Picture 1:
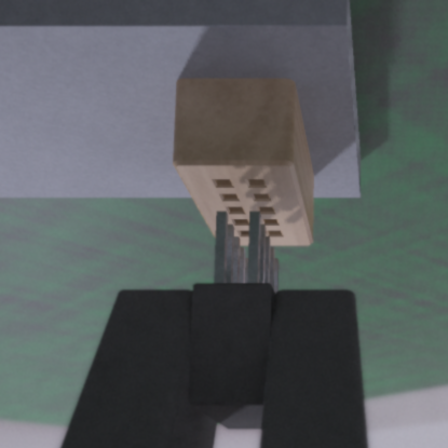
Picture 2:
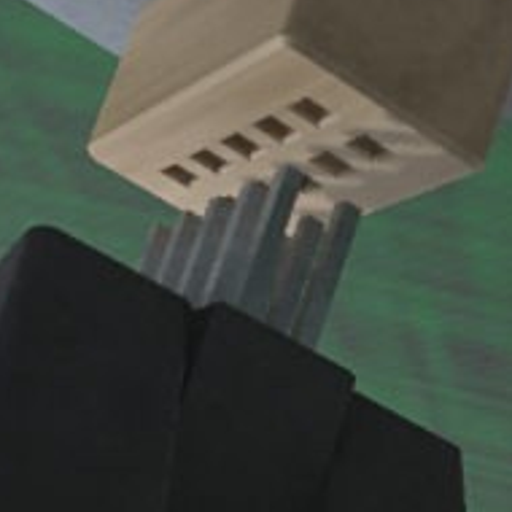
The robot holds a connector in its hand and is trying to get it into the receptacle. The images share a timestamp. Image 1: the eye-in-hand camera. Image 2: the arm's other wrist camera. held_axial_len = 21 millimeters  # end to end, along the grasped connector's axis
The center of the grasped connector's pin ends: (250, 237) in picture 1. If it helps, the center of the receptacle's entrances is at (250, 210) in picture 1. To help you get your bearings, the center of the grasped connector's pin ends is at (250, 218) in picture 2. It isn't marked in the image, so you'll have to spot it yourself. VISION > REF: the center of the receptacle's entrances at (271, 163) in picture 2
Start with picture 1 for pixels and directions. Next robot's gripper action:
It's lined up and straight, so guide it straight in.

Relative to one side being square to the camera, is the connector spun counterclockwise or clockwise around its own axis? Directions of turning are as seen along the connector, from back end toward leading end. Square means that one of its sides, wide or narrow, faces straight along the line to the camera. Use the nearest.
Counterclockwise
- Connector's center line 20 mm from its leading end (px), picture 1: (245, 409)
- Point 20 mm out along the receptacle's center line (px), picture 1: (246, 380)
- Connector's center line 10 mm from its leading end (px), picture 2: (189, 390)
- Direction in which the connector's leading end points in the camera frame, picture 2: [0.28, -0.93, 0.24]
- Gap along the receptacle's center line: 3 mm
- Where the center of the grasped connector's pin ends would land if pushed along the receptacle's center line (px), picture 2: (270, 163)
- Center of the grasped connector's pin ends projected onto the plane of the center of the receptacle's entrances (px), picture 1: (251, 210)
